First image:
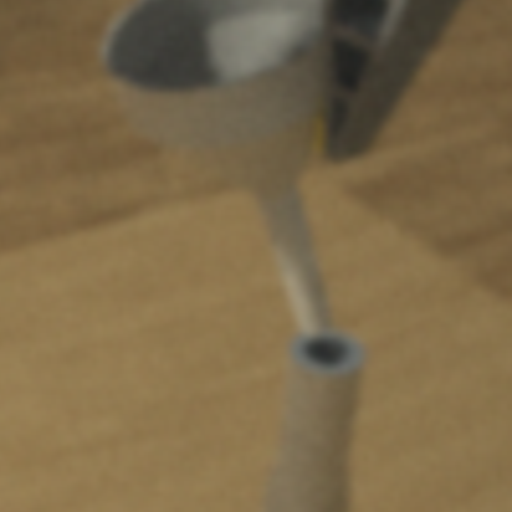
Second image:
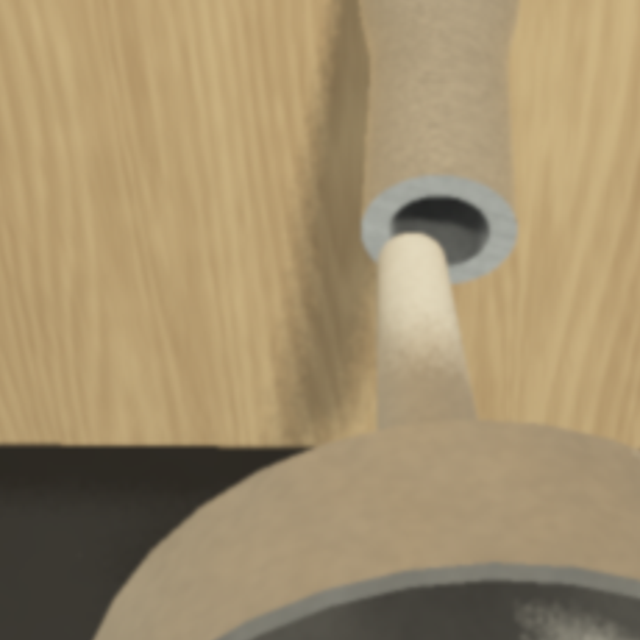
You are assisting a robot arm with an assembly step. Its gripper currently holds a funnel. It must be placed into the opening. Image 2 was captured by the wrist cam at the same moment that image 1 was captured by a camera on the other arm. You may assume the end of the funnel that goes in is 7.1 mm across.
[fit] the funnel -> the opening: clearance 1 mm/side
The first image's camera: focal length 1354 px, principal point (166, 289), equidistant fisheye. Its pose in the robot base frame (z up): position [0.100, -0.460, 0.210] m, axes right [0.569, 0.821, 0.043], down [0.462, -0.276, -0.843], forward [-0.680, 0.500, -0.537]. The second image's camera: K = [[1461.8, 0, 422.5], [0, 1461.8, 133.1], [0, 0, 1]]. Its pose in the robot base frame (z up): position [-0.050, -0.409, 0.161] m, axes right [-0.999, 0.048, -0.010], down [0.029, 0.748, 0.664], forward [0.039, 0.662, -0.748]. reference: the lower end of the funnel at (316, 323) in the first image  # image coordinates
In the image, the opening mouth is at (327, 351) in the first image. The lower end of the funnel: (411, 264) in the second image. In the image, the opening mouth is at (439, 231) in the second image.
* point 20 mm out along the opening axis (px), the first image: (339, 258)
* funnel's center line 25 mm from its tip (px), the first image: (283, 216)
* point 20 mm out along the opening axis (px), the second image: (438, 410)
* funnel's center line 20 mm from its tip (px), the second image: (423, 390)
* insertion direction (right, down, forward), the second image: [0.01, -0.66, 0.75]
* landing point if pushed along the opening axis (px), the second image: (413, 187)
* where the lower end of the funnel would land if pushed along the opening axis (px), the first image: (311, 366)
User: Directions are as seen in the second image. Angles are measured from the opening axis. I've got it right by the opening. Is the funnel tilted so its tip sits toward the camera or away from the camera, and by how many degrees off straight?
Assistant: Tip away from the camera, 21°
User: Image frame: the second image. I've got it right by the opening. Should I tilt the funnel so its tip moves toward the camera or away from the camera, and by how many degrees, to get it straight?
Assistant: Tip toward the camera, 21°
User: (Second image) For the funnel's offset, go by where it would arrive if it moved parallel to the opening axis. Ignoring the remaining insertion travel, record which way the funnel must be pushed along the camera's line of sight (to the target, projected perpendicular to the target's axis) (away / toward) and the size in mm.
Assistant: Away, 5.5 mm
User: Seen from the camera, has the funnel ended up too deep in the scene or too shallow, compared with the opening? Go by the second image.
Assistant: Too shallow
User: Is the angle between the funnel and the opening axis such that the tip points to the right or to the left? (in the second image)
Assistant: left
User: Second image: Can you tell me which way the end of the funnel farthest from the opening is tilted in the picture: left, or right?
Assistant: Right
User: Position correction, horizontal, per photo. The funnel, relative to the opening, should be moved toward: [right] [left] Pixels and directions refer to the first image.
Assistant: Right
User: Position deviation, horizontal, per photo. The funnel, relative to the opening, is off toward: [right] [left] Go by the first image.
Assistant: Left
